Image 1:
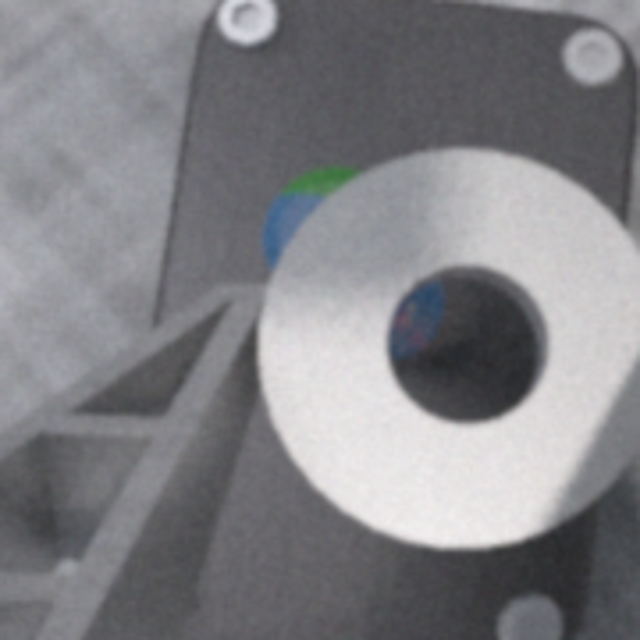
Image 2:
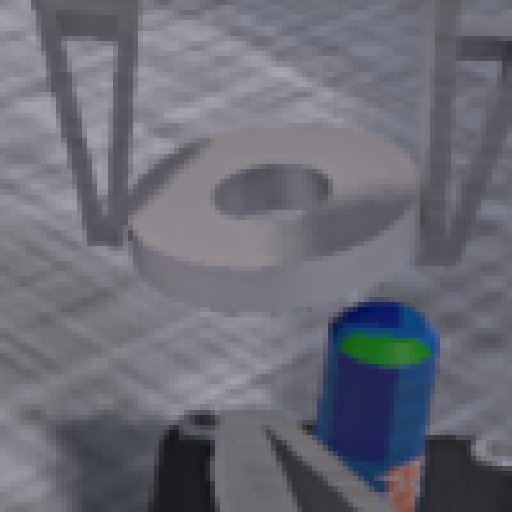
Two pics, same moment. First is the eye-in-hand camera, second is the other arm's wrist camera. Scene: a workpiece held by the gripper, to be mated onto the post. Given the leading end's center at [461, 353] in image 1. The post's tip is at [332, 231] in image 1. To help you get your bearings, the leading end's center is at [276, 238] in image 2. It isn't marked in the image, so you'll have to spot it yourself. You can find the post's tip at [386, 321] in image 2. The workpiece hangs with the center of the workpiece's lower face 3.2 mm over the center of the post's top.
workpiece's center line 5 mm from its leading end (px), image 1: [467, 345]
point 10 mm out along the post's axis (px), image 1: [312, 205]
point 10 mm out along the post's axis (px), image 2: [397, 236]
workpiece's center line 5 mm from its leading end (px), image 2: [271, 197]
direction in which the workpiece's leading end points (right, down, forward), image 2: [0.15, 0.83, 0.53]
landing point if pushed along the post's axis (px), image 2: [273, 265]
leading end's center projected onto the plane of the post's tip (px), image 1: [464, 359]
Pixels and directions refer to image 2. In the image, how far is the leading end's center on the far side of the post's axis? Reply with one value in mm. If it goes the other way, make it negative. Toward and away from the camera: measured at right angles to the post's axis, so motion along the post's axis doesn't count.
9
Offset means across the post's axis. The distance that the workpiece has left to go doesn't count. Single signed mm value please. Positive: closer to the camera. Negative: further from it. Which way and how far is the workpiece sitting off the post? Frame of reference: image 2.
-9
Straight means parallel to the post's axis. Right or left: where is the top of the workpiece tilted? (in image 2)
left
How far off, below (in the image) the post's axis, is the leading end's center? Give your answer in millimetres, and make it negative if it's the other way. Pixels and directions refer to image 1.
10
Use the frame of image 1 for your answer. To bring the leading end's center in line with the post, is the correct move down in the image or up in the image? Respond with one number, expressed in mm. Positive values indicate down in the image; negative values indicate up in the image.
-10
